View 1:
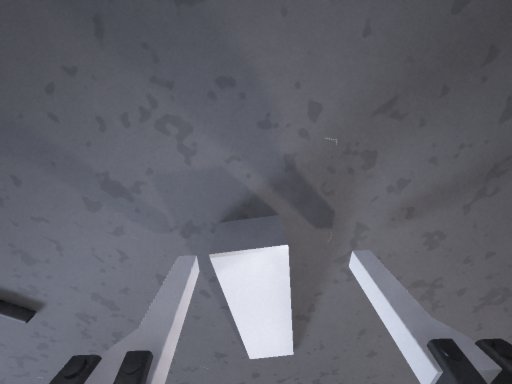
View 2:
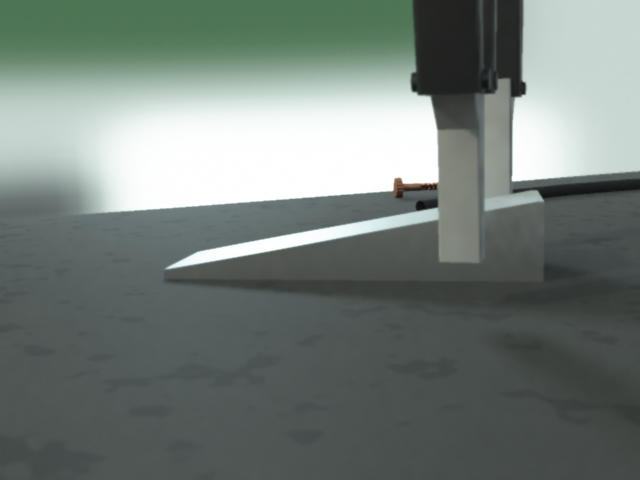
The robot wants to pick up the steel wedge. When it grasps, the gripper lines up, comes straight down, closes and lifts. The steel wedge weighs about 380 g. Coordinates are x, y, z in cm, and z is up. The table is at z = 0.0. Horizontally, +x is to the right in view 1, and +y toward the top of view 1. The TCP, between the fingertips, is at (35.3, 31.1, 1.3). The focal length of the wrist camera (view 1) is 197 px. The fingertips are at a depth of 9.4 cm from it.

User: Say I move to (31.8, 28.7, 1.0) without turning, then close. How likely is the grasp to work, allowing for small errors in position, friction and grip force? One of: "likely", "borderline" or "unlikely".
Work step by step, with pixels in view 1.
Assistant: Open fingertips: (138, 296) and (274, 291)
Their height above the table: 1.0 cm
Way in: a finger hits the steel wedge at (277, 295).
Answer: unlikely

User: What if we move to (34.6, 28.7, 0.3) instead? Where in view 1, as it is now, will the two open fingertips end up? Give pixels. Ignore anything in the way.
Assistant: (194, 284) and (321, 280)

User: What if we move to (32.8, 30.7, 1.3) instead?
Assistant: (145, 272) and (296, 267)
